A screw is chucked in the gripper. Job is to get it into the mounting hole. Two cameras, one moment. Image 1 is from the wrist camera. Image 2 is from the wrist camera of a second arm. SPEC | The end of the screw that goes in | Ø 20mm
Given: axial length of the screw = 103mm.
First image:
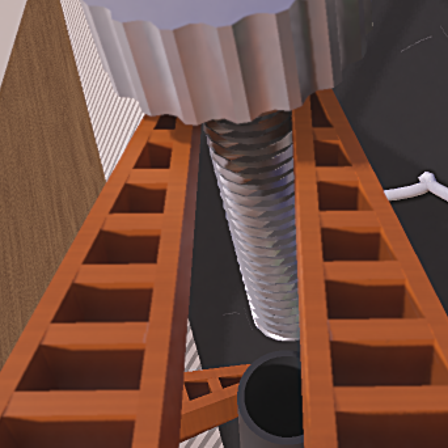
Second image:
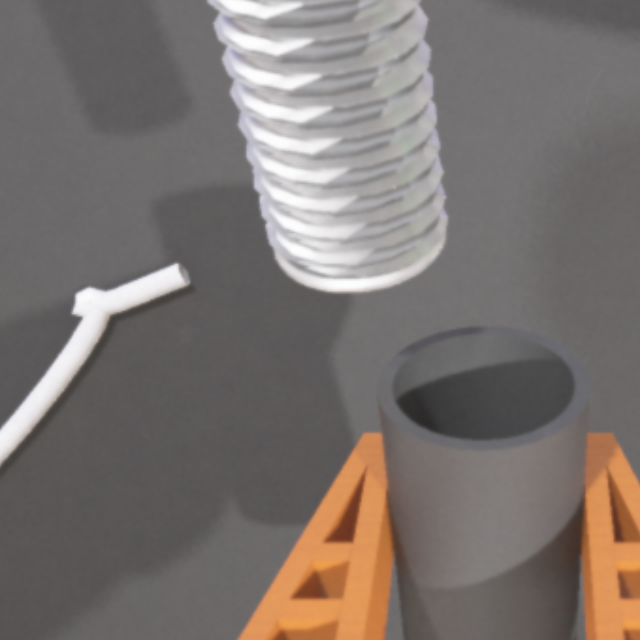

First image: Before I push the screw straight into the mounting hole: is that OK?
Not yet. Swing the screw's rear end 7° right, pivoting on its tip. Move the screw 1 mm left and 15 mm to the near side. Then slide it straight in.
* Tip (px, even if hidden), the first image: (290, 308)
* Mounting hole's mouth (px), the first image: (286, 395)
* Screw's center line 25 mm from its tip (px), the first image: (278, 245)
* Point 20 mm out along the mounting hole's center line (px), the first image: (287, 350)
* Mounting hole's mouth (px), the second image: (483, 383)
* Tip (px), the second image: (361, 243)
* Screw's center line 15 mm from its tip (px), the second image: (339, 118)
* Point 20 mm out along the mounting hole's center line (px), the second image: (479, 225)
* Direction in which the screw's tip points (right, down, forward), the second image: [0.04, 0.67, 0.74]
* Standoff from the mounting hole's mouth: 14 mm
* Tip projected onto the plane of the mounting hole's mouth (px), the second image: (373, 350)
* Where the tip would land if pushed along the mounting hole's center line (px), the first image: (290, 340)
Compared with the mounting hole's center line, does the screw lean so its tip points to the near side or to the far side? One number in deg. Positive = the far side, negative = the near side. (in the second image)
7
